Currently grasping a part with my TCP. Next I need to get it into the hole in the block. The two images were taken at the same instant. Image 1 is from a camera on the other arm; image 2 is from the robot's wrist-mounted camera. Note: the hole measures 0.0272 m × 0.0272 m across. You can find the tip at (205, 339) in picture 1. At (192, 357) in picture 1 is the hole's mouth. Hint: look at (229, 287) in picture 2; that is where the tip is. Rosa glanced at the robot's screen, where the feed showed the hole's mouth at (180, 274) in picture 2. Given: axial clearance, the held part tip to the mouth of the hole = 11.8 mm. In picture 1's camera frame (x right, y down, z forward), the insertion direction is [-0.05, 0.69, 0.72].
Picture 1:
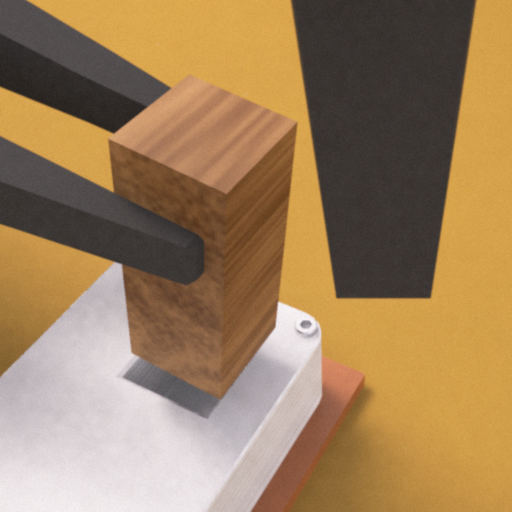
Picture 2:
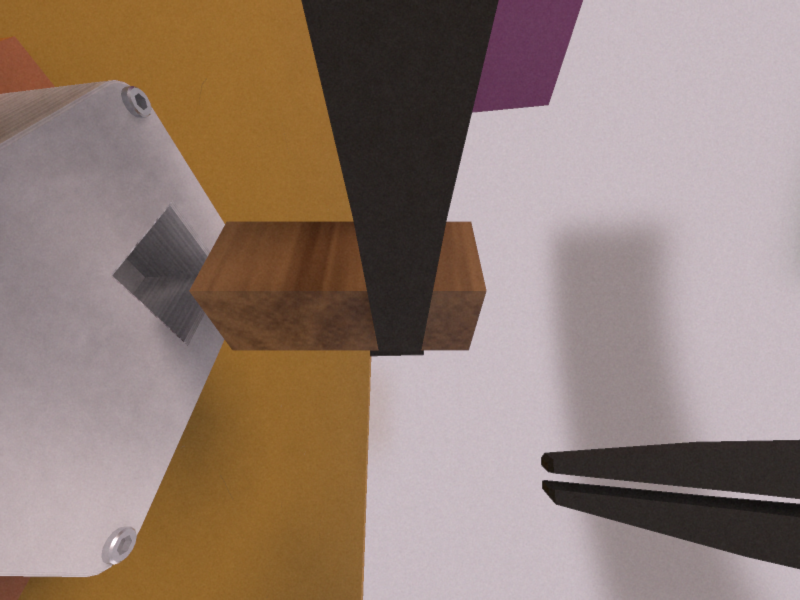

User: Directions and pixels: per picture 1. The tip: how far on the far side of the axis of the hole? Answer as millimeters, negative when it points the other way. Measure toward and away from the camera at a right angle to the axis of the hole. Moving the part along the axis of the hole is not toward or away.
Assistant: -4.2

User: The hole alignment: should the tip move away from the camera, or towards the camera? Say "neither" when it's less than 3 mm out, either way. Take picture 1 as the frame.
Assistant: away

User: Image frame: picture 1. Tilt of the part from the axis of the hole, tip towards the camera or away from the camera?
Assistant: away

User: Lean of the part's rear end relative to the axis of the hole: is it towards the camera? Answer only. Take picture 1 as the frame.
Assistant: yes

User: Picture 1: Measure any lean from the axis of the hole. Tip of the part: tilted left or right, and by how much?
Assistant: Left by 6°

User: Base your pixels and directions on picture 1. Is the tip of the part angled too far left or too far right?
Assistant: Too far left

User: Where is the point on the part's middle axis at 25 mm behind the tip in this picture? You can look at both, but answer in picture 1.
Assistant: (205, 277)

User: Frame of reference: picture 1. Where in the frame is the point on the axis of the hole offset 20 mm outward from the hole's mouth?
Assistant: (183, 311)

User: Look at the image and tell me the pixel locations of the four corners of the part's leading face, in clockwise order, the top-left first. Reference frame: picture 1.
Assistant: (192, 286), (275, 327), (220, 399), (131, 353)

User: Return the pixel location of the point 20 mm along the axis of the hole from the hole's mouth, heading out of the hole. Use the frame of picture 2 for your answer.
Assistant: (247, 270)

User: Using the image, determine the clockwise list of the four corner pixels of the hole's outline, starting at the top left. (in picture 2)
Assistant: (173, 204), (223, 273), (187, 341), (116, 275)

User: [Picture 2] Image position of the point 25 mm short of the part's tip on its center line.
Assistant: (315, 287)

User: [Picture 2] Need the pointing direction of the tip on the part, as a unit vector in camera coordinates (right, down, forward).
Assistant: [-1.00, 0.00, 0.00]

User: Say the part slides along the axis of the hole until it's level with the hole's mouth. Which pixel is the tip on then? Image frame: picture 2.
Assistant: (192, 288)

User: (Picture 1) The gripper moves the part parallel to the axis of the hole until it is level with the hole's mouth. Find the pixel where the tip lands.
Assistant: (210, 366)

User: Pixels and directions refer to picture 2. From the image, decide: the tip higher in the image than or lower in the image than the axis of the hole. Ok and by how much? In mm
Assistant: 4.4 mm lower

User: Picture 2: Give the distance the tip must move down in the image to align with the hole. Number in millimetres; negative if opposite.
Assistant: -4.4
